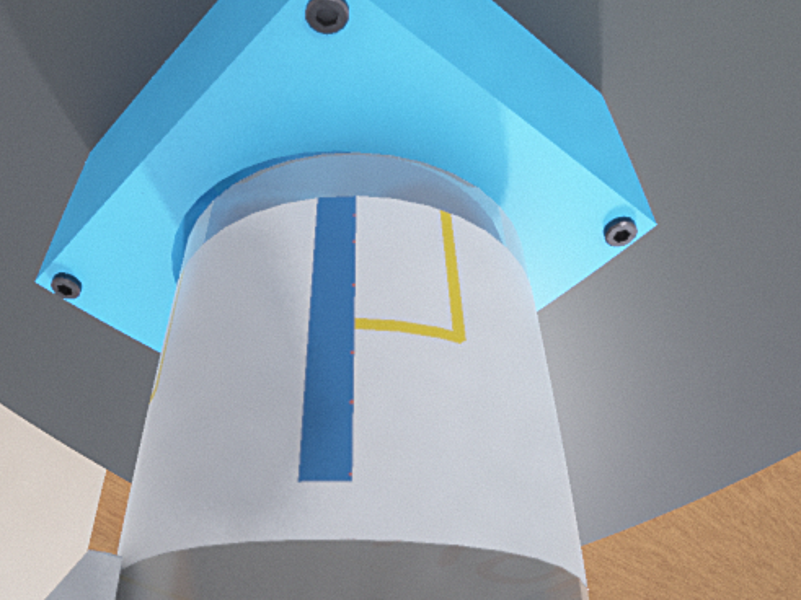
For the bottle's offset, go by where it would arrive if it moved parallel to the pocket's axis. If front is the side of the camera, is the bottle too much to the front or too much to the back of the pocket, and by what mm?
Too much to the front, 10 mm.
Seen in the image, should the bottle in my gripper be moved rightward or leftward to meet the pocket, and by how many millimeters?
Leftward, 3 mm
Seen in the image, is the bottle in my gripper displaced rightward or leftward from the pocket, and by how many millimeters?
Rightward, 3 mm
